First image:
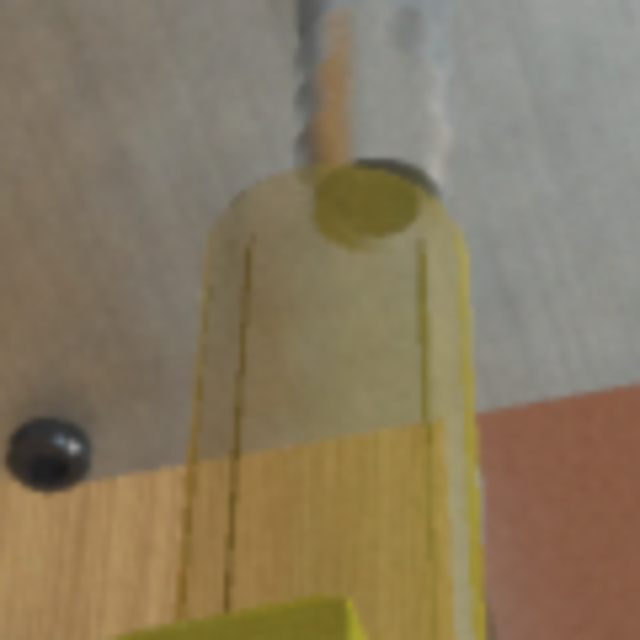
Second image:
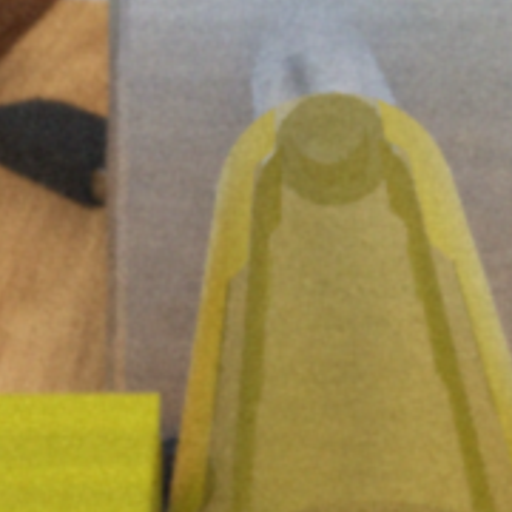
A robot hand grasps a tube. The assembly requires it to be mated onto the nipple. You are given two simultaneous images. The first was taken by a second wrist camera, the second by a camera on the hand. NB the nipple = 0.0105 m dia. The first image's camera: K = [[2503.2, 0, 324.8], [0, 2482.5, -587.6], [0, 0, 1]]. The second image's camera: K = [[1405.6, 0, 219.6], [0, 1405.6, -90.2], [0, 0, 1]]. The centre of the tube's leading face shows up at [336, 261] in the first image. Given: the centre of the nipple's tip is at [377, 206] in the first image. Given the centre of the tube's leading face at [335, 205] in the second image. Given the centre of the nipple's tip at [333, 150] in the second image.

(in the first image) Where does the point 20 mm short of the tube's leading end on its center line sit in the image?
[330, 538]
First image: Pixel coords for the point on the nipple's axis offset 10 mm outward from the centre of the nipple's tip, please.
[380, 335]
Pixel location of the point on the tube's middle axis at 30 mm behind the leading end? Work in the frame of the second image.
[354, 439]
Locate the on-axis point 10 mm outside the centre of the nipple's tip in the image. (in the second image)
[345, 200]
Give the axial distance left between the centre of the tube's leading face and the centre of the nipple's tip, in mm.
4 mm
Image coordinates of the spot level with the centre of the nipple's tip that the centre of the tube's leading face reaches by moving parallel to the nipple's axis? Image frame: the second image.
[330, 185]
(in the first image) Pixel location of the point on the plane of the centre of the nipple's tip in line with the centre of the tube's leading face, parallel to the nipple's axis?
[336, 213]
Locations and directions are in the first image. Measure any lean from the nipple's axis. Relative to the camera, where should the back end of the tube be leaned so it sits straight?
Away from the camera
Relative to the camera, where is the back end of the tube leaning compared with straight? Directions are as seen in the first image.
Toward the camera
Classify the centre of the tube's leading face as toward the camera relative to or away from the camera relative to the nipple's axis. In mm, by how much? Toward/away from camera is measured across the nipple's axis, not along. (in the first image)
Away, 1 mm
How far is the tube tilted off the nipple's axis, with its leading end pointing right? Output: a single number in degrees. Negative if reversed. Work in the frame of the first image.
1.0
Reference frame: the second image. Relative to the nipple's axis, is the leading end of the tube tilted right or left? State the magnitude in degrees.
Right, 2.8°
